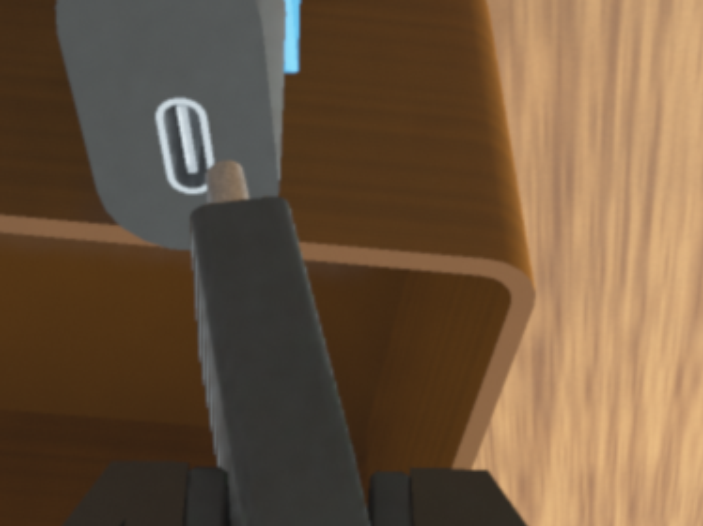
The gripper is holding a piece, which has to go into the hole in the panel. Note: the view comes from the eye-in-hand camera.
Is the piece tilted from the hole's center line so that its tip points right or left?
left
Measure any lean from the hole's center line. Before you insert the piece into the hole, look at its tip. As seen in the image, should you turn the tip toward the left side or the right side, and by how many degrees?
The right side, 11 degrees
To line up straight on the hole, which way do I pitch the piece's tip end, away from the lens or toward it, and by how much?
Toward the lens, 2°
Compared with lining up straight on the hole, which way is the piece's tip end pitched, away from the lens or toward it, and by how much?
Away from the lens, 2°
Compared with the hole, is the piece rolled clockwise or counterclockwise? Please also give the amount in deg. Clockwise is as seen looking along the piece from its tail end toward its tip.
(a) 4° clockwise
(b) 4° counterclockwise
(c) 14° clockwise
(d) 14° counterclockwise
a
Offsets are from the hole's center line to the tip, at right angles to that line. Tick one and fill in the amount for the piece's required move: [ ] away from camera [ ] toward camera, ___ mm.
Away from camera, 3.6 mm
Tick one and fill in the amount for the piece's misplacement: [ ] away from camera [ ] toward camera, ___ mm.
Toward camera, 3.6 mm
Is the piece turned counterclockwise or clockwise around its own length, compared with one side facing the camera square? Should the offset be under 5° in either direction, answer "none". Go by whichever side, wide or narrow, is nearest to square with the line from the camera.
clockwise
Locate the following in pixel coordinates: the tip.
(225, 203)
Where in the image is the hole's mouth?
(186, 147)
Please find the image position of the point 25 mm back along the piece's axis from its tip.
(290, 520)
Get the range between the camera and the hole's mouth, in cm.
9.2 cm
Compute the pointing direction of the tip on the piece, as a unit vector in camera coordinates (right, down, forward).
[-0.17, -0.69, 0.71]
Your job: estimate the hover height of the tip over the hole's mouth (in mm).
9.3 mm
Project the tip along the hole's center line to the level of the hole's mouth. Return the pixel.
(232, 115)
